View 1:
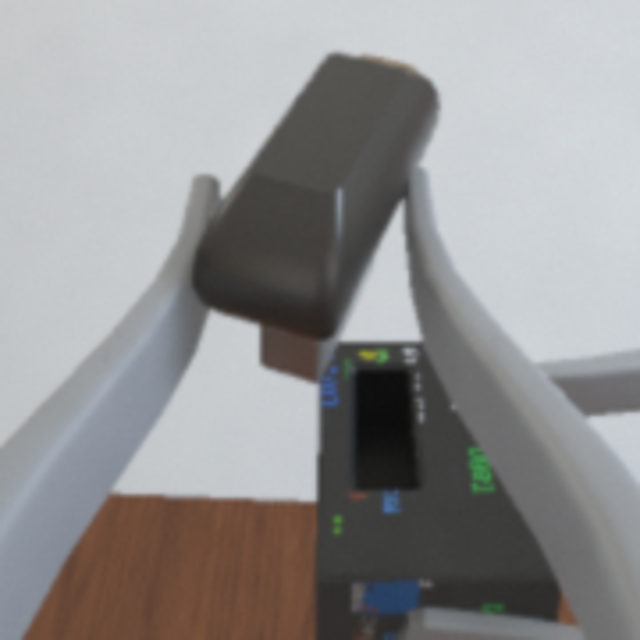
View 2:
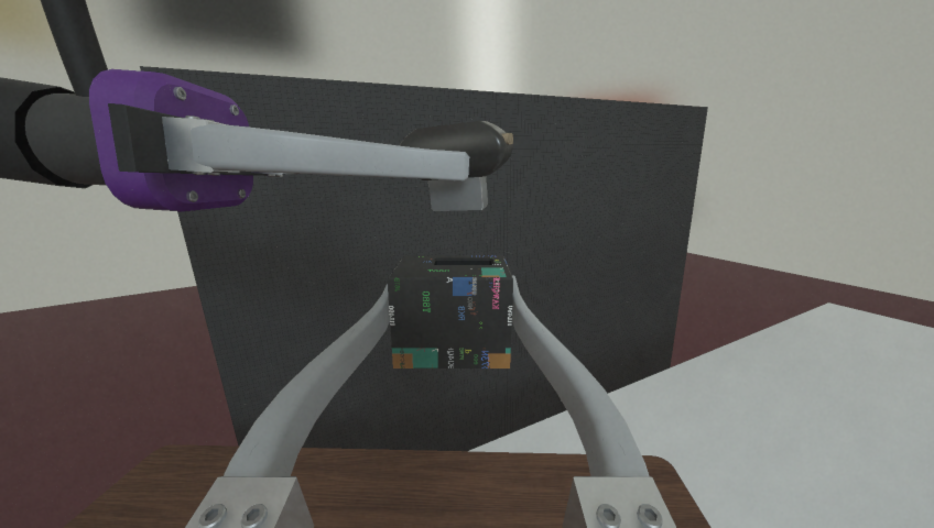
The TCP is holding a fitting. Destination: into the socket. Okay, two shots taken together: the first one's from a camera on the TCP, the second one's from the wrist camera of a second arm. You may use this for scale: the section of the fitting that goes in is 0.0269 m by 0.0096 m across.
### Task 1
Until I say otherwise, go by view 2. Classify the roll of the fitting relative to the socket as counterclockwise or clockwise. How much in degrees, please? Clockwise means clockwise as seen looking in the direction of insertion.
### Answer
clockwise, 19°

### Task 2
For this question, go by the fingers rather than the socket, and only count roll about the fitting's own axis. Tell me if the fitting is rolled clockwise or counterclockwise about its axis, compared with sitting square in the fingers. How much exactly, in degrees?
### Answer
clockwise, 20°

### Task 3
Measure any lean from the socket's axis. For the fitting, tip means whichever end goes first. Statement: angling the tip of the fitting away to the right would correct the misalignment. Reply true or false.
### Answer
false

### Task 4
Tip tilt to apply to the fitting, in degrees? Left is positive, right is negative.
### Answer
+5°

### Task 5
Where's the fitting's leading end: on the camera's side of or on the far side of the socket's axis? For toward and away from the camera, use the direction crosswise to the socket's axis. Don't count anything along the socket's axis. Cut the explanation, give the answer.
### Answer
far side

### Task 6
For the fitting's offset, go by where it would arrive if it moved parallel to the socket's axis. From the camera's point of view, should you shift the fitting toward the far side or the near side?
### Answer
The near side

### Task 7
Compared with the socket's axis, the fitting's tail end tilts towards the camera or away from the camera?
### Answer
towards

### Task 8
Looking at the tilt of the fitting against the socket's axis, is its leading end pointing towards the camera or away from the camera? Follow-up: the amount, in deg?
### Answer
away, 3°
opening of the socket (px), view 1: (384, 422)
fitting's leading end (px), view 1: (318, 318)
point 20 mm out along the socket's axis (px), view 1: (387, 331)
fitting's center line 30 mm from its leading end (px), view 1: (330, 167)
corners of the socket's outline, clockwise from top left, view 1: (352, 366), (409, 366), (419, 485), (354, 485)
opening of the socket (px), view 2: (463, 261)
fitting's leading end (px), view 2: (459, 208)
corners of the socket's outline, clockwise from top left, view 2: (435, 258), (490, 258), (492, 264), (433, 264)
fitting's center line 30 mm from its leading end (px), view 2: (453, 145)
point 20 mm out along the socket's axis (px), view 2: (462, 220)
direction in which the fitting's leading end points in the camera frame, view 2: [0.09, 0.94, 0.33]
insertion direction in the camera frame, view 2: [0.00, 0.96, 0.28]
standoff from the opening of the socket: 24.1 mm
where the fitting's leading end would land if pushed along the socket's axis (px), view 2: (460, 255)
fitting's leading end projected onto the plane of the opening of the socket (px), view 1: (319, 429)
